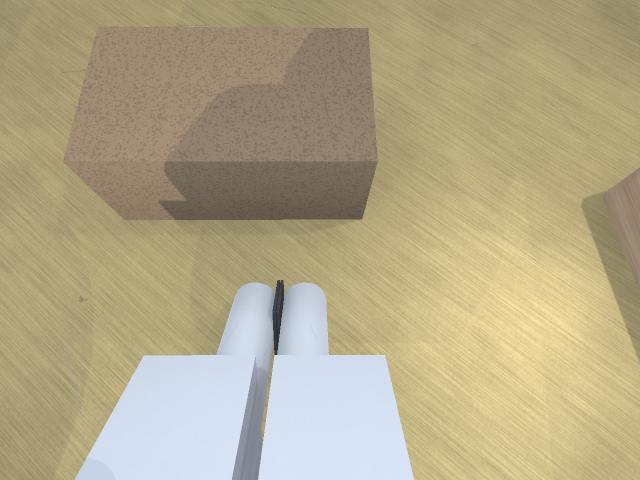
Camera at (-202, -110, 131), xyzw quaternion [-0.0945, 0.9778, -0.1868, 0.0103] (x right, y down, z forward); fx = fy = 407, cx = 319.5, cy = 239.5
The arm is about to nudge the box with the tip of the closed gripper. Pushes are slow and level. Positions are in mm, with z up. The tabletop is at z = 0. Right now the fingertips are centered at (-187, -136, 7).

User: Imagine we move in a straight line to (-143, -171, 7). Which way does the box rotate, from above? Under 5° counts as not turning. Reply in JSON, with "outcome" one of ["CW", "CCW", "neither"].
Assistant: {"outcome": "CW"}

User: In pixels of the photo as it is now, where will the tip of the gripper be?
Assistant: (180, 180)
